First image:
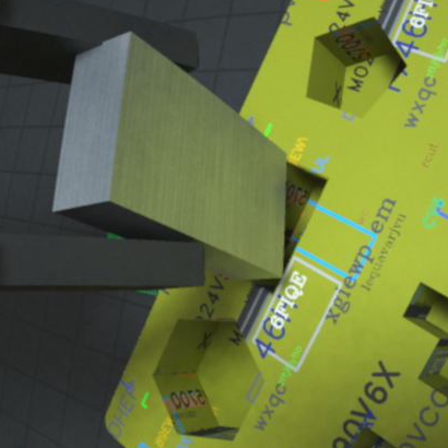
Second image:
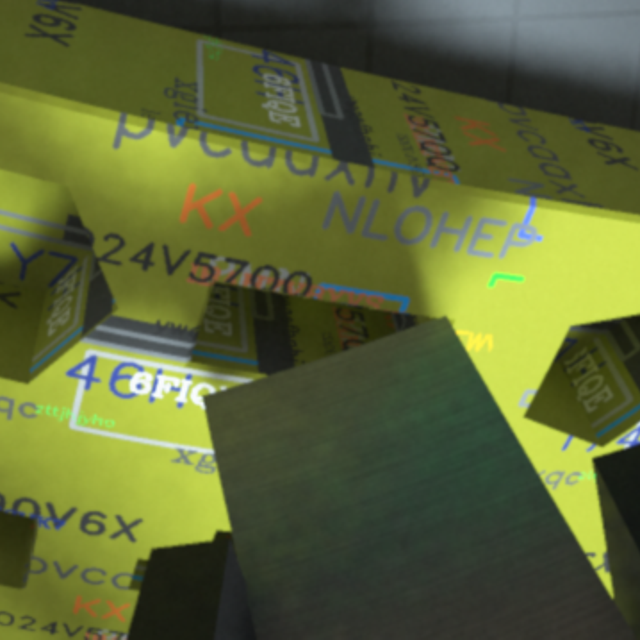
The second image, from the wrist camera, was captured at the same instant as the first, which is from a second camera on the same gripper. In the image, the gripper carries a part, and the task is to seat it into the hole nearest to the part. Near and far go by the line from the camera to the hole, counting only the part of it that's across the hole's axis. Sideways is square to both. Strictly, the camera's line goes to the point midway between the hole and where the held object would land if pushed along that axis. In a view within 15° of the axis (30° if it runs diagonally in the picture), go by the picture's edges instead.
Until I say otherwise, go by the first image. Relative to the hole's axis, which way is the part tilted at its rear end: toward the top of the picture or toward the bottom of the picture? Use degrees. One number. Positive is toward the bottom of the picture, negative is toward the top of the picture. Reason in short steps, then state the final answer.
Leading end at (260, 216)
50 mm back along its center line: (153, 153)
If it were straight, that would be at (145, 178)
The difference has a component of 26.0 px toward the top of the picture
At about 4.47 px/mm, that's 26.0 / 4.47 = 5.8 mm
Its rear end leans asin(5.8 / 50) = 7° that way, so its leading end points toward the bottom of the picture
Answer: -7
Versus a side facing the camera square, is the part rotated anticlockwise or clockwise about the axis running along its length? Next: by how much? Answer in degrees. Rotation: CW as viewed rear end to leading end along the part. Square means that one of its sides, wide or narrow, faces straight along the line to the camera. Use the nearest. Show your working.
Across its leading end, its midline runs from (257, 279) to (263, 157)
Square to the camera, that would run from (228, 270) to (293, 161)
So it's rolled about 33° anticlockwise
Answer: anticlockwise, 33°
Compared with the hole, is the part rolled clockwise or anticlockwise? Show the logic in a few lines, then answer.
Across its leading end, its midline runs from (257, 279) to (263, 157)
Matched to the hole, that would run from (230, 272) to (291, 160)
So it's rolled about 30° anticlockwise
Answer: anticlockwise
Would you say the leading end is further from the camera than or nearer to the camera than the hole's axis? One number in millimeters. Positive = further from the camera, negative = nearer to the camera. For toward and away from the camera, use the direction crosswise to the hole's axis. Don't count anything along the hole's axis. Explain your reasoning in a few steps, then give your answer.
The first image: leading end at (260, 216), hole at (278, 225)
The second image: leading end at (336, 393), hole at (320, 345)
Let g be the gap along the axis, d the offset away from the first image's camera, and s the offset downward in the first image
s ≈ -1.0 mm
In the first image it looks 5.6 mm out along the axis: 0.51 g + 0.86 d = 5.6
In the second image it looks 7.5 mm out along the axis: 0.65 g - 0.73 d - 0.23 s = 7.5
Solving: g = 11.1 mm, d = -0.1 mm
Answer: -0.1
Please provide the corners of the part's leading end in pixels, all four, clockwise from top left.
(240, 161), (286, 153), (282, 277), (234, 280)
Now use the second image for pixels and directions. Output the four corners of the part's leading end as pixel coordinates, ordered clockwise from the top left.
(201, 395), (446, 315), (461, 385), (231, 462)
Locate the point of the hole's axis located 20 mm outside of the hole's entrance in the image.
(337, 433)
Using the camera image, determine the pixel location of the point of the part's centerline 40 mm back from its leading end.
(419, 603)
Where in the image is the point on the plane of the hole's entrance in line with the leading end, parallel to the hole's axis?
(327, 346)
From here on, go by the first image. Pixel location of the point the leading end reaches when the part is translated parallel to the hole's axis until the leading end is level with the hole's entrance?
(279, 222)
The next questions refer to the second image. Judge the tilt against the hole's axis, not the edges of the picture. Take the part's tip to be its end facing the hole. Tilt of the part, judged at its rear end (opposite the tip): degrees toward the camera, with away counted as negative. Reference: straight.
-2°
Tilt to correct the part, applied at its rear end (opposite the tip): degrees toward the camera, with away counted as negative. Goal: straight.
2°
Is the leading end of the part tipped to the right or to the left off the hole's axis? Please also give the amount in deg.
left, 7°
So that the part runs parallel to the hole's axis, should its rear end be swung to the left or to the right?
left
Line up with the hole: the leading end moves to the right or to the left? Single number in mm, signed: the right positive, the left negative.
-1.0
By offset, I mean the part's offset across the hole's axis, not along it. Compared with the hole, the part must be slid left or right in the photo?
Left
